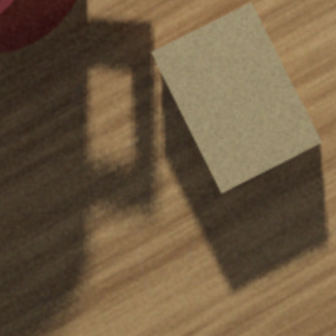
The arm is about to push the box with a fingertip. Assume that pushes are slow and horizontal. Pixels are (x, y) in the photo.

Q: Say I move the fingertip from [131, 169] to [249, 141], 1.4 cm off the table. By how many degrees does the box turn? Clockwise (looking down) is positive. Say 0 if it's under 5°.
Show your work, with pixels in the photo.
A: In the photo, it goes mostly right.
The center of mass is at [238, 97].
The push's line passes below the center of mass.
Pushing right, below the center of mass, turns it counterclockwise.
Answer: -36
